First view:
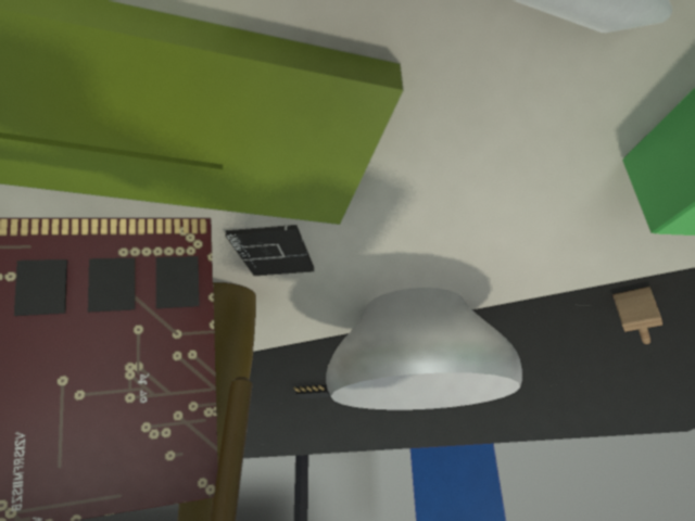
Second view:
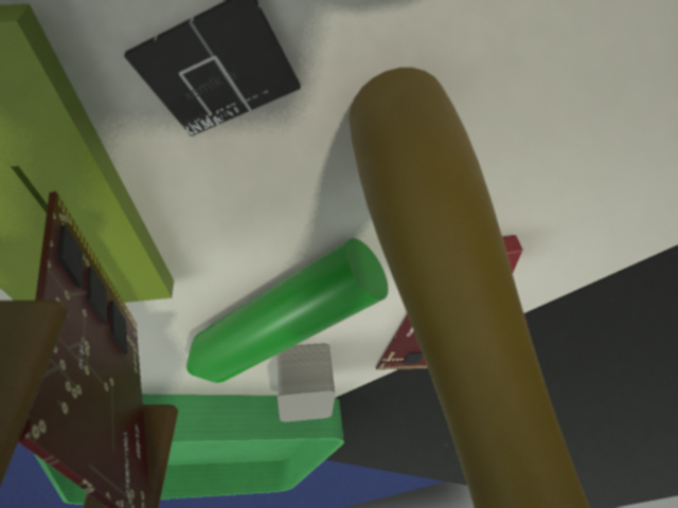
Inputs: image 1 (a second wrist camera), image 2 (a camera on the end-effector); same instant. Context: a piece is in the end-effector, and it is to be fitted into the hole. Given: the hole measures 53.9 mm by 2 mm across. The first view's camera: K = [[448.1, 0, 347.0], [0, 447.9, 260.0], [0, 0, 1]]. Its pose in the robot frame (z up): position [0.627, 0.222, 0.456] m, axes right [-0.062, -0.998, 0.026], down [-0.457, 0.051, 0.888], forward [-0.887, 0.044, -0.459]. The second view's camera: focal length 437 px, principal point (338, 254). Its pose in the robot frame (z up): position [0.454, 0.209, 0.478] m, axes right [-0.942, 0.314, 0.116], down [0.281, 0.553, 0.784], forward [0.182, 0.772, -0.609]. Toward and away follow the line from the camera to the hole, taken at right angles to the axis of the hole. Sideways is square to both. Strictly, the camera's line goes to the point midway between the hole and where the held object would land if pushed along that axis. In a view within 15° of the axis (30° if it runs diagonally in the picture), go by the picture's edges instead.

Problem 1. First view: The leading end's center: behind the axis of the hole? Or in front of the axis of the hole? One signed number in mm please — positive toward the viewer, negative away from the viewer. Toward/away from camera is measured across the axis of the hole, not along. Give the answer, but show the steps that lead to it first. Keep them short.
The first view: leading end at (92, 218), hole at (99, 149)
The second view: leading end at (99, 266), hole at (67, 236)
Let g be the gap along the axis, d the offset away from the first view's camera, and s the offset to the right in the first view
s ≈ 2.3 mm
In the first view it looks 15.9 mm out along the axis: 0.81 g + 0.59 d - 0.01 s = 15.9
In the second view it looks 9.9 mm across the axis (right is positive): 0.96 d - 0.28 s = 9.9
Solving: g = 11.7 mm, d = 11.0 mm
Answer: -11.0
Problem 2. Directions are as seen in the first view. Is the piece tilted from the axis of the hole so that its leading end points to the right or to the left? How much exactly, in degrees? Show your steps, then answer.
Leading end at (92, 218)
50 mm back along its center line: (86, 443)
If it were straight, that would be at (27, 449)
The difference has a component of 59.8 px to the right
At about 5.82 px/mm, that's 59.8 / 5.82 = 10.3 mm
Its rear end leans asin(10.3 / 50) = 12° that way, so its leading end points to the left
Answer: 12° left
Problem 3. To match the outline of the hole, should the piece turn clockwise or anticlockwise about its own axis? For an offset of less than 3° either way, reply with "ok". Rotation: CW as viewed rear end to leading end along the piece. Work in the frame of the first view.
ok
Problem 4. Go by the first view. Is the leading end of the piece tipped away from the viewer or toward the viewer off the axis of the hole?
Toward
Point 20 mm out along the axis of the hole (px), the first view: (77, 224)
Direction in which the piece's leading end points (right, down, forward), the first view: [-0.08, -0.98, 0.19]
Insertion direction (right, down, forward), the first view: [-0.03, -0.89, 0.46]
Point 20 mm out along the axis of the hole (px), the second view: (47, 292)
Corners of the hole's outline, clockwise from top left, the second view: (11, 167), (19, 166), (107, 285), (102, 286)
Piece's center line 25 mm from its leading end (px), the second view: (99, 334)
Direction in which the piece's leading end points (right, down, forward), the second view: [-0.37, -0.65, 0.67]
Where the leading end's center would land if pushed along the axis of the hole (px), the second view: (107, 235)
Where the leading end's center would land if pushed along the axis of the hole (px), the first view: (103, 178)
